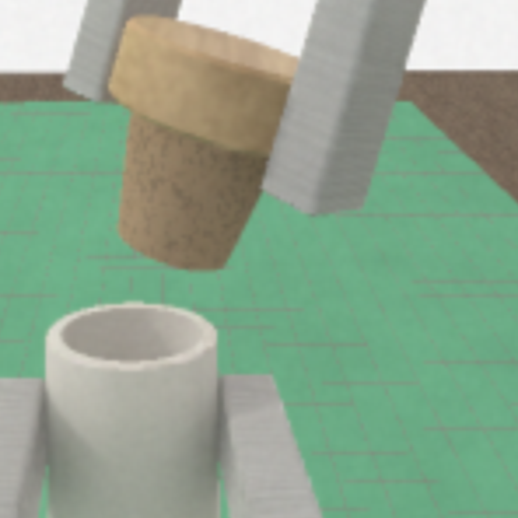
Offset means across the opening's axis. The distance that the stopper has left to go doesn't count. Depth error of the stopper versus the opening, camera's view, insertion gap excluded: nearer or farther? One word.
nearer

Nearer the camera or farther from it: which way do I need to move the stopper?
Farther from it.

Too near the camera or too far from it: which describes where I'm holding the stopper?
Too near the camera.

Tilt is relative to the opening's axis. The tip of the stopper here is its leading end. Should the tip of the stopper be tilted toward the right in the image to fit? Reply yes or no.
yes

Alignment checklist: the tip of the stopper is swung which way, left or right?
left

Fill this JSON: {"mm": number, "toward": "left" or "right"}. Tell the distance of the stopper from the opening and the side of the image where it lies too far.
{"mm": 7.8, "toward": "right"}

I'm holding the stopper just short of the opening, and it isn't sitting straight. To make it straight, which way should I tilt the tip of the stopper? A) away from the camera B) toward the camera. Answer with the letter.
B

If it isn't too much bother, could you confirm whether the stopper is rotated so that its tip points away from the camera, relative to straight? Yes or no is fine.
Yes

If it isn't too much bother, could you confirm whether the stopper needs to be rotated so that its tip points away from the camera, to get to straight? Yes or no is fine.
No
